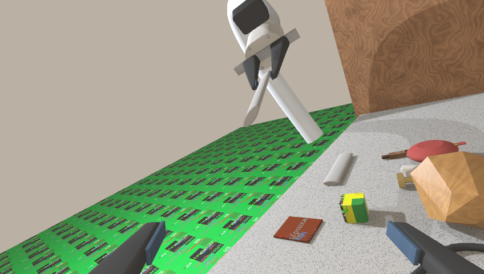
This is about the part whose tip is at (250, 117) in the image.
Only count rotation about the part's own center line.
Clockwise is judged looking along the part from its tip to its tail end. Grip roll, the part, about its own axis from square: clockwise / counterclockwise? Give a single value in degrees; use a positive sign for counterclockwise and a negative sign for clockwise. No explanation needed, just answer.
28
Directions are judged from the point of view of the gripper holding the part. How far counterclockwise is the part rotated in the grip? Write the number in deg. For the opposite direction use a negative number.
-28
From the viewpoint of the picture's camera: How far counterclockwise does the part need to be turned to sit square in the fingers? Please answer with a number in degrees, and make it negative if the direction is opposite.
-28
